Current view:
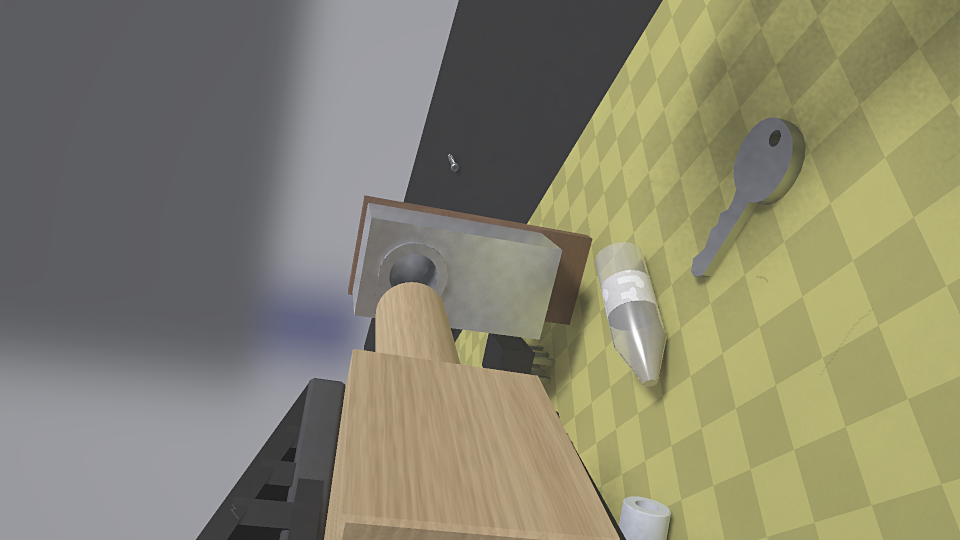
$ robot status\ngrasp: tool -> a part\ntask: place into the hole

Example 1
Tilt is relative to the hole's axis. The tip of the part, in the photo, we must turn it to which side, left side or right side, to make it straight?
left
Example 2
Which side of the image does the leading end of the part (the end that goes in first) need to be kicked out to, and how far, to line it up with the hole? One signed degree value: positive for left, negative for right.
3°
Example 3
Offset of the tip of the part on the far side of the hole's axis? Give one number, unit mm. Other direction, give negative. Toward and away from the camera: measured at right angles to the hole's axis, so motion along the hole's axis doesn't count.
-14.0
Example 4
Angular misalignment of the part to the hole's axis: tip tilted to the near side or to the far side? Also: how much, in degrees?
1 deg to the near side
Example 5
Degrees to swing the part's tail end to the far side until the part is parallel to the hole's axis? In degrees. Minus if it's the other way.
-1
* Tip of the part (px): [410, 315]
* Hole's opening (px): [413, 276]
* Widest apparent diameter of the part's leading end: 70 px
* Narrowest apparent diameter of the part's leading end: 64 px
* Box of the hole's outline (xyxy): [389, 253, 437, 299]
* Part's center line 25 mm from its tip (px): [417, 365]
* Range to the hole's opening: 21.5 cm
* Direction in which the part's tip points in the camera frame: [-0.15, -0.31, 0.94]
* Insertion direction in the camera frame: [-0.21, -0.29, 0.94]
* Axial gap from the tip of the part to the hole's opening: 67.2 mm
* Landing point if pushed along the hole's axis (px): [388, 241]
